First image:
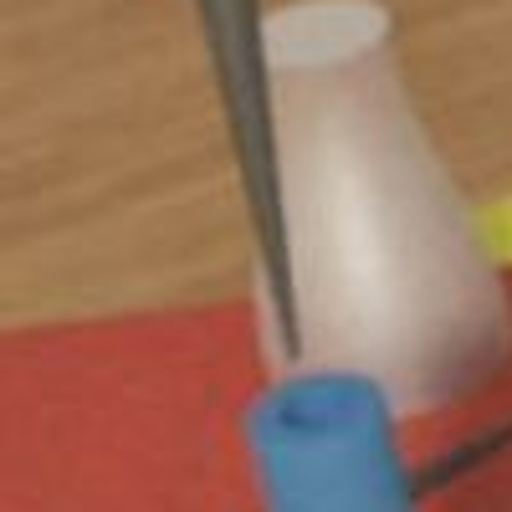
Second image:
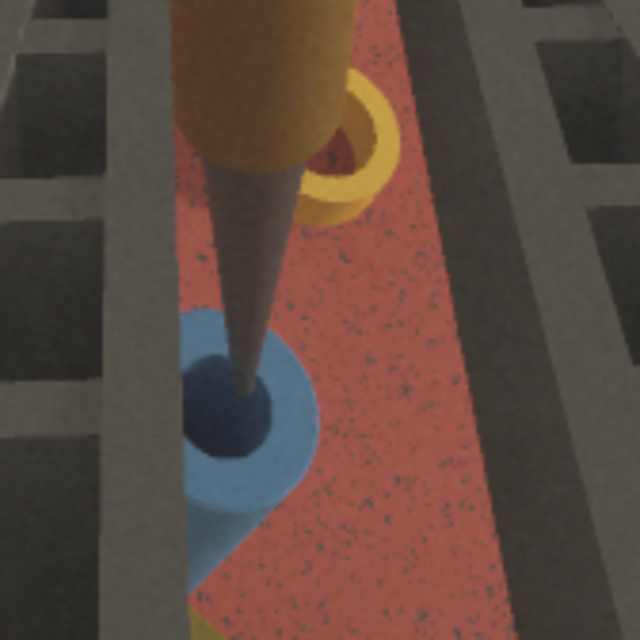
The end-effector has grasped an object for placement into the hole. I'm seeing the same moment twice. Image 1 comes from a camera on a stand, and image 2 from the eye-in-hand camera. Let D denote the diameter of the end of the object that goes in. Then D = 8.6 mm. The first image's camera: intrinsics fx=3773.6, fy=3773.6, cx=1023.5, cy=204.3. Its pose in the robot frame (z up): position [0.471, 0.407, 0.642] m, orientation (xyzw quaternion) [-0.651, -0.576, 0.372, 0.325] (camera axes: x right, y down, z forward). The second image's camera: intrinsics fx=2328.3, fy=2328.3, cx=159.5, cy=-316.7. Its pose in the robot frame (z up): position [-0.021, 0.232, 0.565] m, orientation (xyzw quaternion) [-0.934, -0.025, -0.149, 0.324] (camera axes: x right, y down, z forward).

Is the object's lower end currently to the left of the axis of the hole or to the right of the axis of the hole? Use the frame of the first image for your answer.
Left
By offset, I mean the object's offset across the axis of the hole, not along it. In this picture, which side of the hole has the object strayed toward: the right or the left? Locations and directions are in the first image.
It has strayed toward the left.
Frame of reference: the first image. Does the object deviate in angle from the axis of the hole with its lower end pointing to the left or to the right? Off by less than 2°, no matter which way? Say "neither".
Left
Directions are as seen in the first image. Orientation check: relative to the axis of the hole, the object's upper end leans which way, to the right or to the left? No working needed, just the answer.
Right
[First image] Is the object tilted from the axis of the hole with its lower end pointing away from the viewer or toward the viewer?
Toward
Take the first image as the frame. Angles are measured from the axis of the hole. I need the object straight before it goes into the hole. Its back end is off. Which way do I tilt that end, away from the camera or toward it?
Toward the camera.
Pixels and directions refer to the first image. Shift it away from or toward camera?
Toward
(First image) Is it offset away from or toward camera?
Away
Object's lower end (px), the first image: [294, 358]
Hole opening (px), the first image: [315, 408]
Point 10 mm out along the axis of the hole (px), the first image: [299, 345]
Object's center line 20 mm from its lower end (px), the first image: [267, 212]
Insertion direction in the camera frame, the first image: [0.11, 0.85, 0.51]
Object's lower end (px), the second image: [243, 387]
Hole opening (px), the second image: [222, 406]
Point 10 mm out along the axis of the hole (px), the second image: [258, 364]
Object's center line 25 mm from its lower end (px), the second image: [248, 271]
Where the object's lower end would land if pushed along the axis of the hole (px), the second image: [216, 418]
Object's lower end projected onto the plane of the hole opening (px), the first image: [306, 406]
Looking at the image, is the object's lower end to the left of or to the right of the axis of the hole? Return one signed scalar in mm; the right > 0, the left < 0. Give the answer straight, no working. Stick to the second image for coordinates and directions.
-0.6
